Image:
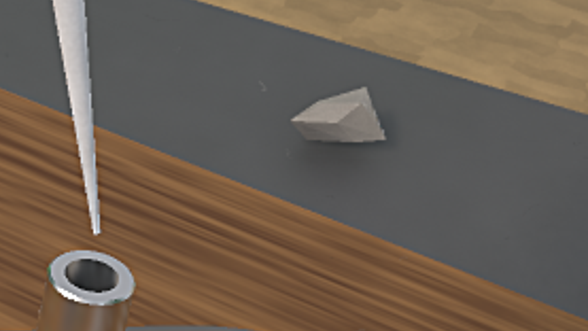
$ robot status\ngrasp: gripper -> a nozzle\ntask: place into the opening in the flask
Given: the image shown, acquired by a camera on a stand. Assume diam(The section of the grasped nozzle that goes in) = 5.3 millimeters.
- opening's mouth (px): [91, 275]
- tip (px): [96, 232]
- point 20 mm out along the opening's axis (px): [114, 166]
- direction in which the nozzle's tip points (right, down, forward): [0.16, 0.87, 0.47]
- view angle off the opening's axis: 54°

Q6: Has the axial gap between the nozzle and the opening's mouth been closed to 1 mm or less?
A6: no
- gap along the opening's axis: 7.2 mm
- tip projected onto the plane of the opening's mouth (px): [89, 269]

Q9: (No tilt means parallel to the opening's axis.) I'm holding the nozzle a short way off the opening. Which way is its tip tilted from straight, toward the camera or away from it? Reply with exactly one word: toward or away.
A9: toward

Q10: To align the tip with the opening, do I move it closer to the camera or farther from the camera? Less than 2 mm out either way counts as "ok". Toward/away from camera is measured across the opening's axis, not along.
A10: ok

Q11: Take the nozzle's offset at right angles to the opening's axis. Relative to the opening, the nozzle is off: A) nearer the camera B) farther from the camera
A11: B

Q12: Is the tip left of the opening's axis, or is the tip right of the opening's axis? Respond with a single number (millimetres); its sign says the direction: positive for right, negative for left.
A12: -0.6
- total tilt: 16°
